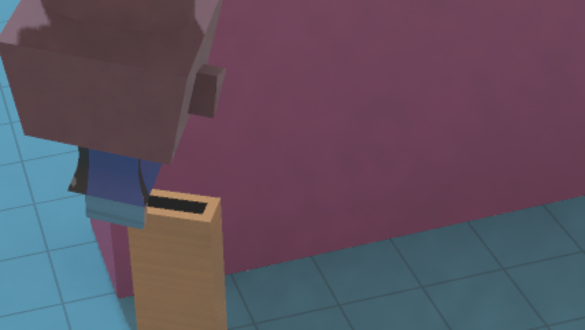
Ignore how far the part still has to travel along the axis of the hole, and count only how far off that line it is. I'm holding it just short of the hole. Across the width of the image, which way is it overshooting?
To the left.
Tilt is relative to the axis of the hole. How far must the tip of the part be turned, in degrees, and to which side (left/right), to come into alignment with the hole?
4 degrees, right
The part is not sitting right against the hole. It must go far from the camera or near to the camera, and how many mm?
Far from the camera, by 5.2 mm.
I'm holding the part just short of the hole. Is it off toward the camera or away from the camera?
It's off toward the camera.
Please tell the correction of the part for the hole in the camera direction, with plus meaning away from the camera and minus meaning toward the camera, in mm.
+5.2 mm
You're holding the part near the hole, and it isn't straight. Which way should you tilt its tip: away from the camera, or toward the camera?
toward
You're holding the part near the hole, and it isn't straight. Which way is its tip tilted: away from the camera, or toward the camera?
away
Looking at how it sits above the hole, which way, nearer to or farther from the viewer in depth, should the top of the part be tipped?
Away from the viewer
